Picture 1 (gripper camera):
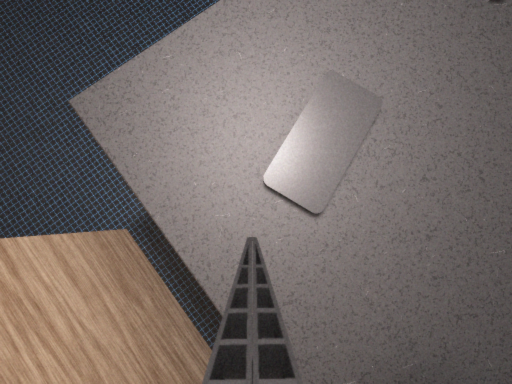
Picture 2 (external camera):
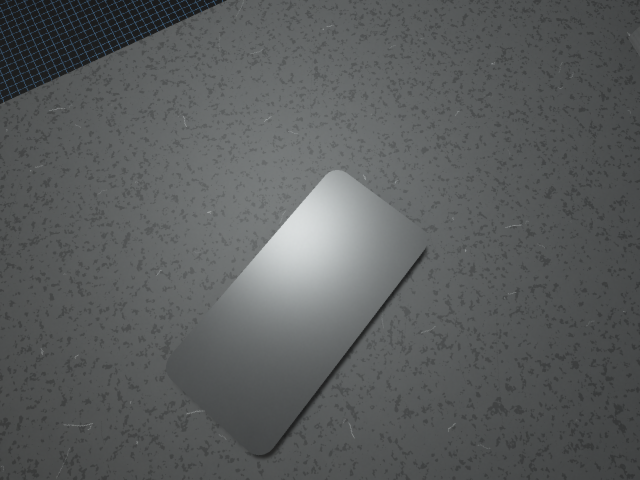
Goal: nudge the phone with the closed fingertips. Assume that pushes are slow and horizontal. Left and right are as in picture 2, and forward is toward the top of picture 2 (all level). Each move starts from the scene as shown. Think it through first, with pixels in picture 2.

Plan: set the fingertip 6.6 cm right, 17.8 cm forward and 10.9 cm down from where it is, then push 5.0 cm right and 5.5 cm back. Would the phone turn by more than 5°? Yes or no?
Center of mass: (301, 301)
Path: (256, 171) to (334, 255)
Looking along the push, its line passes 3.3 cm left of the center of mass.
Pushing on the left turns it clockwise.
Answer: Yes

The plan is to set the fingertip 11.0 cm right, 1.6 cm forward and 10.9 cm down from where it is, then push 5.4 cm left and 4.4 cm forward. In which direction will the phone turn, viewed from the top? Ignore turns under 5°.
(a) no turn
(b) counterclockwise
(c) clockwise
Center of mass: (301, 301)
Path: (325, 448) to (229, 363)
Looking along the push, its line passes 5.3 cm left of the center of mass.
Pushing on the left turns it clockwise.
Answer: c

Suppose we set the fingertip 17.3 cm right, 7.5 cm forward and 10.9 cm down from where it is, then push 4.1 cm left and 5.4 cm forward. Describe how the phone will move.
Center of mass: (301, 301)
Path: (434, 337) to (362, 246)
Looking along the push, its line passes 4.9 cm right of the center of mass.
Pushing on the right turns it counterclockwise.
Answer: It slides, and turns counterclockwise by about 20° (seen from above).
